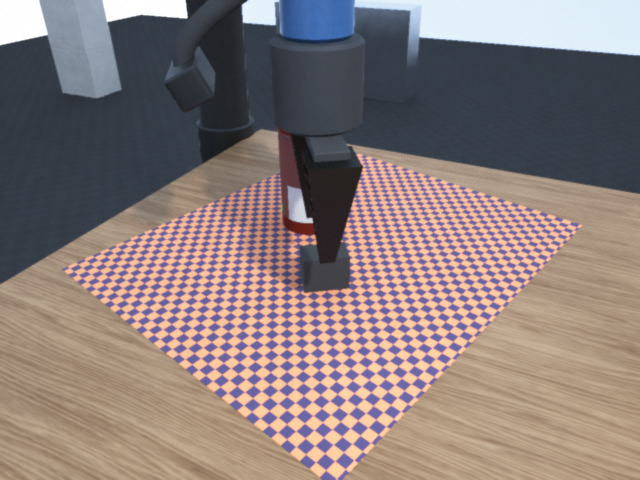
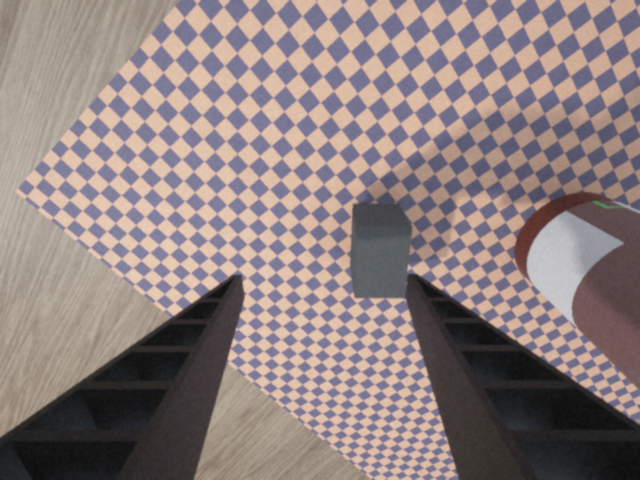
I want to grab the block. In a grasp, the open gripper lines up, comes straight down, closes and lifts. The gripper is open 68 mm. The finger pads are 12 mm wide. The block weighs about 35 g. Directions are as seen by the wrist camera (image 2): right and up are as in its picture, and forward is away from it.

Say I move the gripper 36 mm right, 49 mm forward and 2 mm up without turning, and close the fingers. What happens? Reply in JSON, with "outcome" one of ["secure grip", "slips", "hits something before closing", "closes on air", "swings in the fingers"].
{"outcome": "secure grip"}

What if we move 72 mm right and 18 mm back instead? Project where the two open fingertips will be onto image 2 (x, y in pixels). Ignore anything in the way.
[427, 292] and [614, 291]

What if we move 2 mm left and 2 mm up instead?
[239, 282] and [402, 281]
